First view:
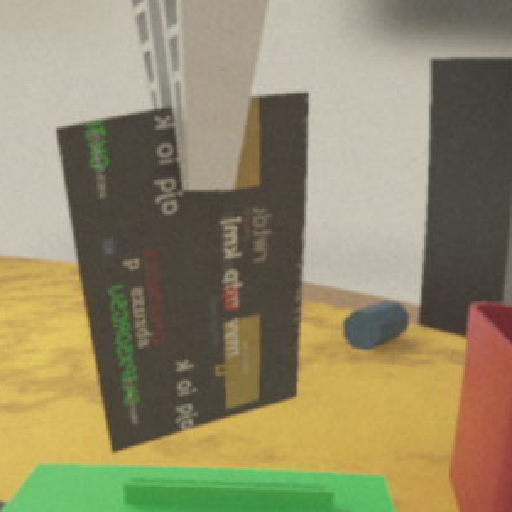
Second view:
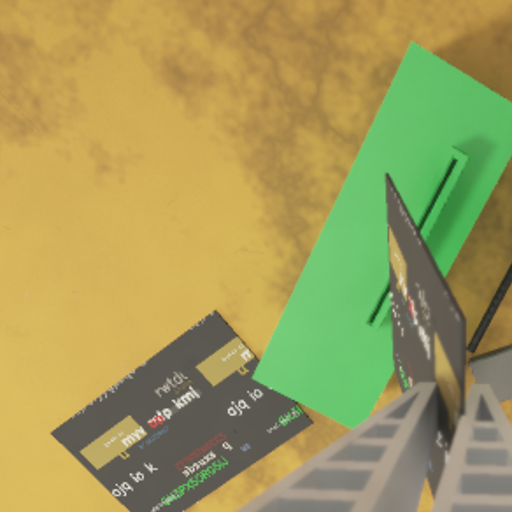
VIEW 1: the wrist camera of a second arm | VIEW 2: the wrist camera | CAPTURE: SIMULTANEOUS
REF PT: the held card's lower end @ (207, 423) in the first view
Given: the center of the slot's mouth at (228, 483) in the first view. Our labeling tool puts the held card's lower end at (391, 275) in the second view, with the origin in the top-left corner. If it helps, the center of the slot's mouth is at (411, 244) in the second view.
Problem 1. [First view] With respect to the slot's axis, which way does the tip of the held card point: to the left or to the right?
Right
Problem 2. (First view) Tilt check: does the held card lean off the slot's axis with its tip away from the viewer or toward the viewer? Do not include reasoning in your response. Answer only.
Away
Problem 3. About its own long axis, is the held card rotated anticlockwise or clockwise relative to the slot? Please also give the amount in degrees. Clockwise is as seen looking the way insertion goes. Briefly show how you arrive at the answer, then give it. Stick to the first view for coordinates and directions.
Across its tip, its midline runs from (116, 451) to (291, 398)
Matched to the slot, that would run from (114, 421) to (303, 427)
So it's rolled about 28° anticlockwise
=> Anticlockwise, 28°
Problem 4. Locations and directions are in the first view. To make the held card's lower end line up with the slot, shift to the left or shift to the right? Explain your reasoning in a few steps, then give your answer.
Tip at (207, 423), slot at (228, 483)
Gap along the axis ≈ 17.7 mm
Pushed straight in, it lands at (207, 482)
Its miss has a component of 20.7 px to the left
Scale that way ≈ 3.59 px/mm
Offset = 20.7 / 3.59 = 5.8 mm
=> Right
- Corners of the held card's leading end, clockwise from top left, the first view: (116, 450), (290, 397), (292, 399), (117, 452)
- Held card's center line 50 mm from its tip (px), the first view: (198, 256)
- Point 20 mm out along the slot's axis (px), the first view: (228, 415)
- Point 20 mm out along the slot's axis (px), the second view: (398, 257)
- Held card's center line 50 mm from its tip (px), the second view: (424, 364)
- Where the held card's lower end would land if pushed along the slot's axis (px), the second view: (402, 262)
